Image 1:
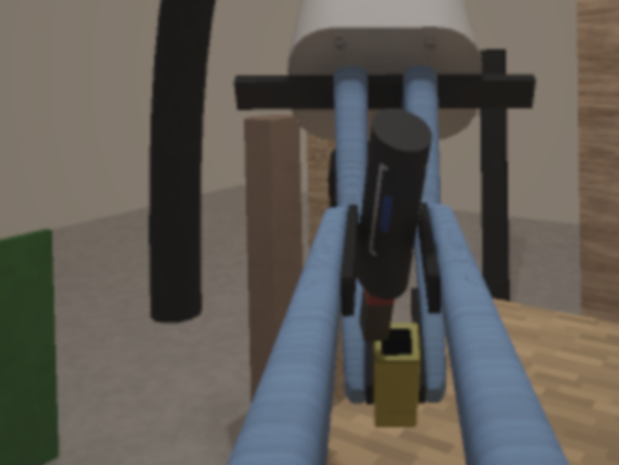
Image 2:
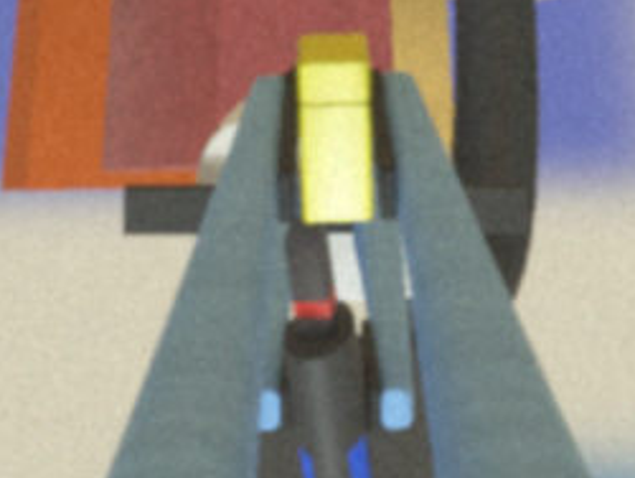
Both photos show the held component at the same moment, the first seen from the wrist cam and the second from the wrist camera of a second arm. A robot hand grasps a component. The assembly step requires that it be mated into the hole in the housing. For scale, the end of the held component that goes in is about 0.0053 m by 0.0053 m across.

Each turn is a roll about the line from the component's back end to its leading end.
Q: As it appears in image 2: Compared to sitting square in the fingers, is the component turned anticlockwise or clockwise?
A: Clockwise
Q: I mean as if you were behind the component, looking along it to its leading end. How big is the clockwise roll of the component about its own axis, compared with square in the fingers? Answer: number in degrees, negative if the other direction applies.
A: -12
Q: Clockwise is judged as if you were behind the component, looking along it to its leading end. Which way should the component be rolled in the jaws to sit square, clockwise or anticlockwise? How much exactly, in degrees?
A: Clockwise, 12°
